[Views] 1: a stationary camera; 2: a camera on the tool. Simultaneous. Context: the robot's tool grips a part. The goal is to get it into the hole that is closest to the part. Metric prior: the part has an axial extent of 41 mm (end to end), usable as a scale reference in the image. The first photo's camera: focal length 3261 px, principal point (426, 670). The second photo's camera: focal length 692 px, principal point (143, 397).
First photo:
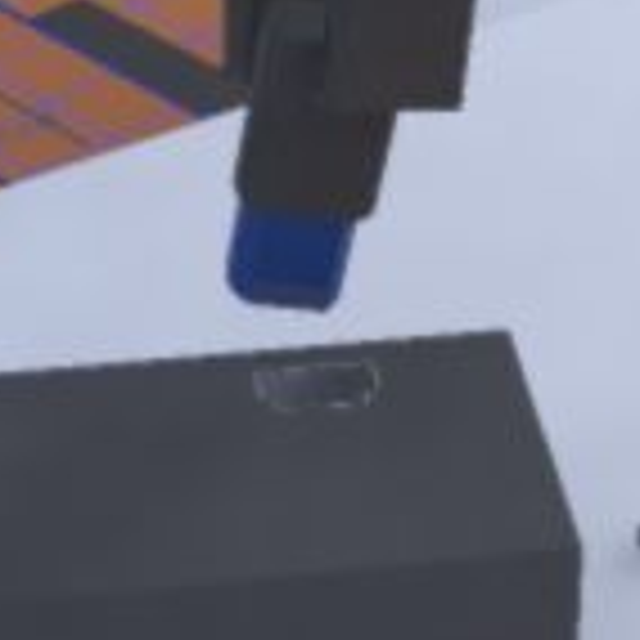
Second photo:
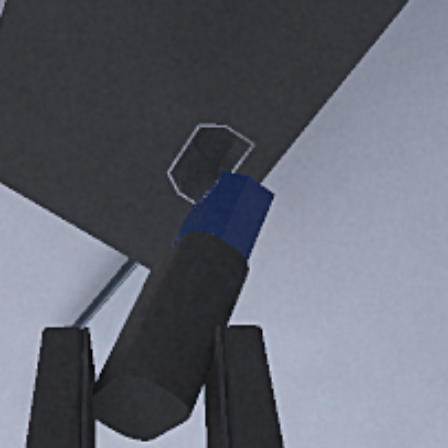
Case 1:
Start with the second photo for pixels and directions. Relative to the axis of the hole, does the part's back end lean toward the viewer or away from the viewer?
Away
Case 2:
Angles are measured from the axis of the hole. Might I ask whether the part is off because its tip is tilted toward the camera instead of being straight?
Yes
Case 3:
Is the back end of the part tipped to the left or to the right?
left
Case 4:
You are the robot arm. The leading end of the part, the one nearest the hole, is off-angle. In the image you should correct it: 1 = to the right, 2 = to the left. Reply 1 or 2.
2
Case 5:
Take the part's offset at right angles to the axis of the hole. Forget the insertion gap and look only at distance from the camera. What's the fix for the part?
Move it away from the camera.
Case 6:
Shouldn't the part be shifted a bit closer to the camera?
No
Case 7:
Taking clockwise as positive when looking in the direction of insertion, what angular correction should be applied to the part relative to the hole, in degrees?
-2.5°
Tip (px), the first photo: (282, 292)
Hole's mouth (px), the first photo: (317, 386)
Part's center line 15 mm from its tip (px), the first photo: (303, 197)
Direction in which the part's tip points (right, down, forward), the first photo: [-0.21, 0.76, 0.62]
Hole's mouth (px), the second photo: (205, 164)
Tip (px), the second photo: (227, 204)
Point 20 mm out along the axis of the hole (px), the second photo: (180, 232)
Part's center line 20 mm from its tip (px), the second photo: (186, 295)
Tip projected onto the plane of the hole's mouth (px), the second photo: (240, 162)
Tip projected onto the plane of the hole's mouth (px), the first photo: (284, 368)
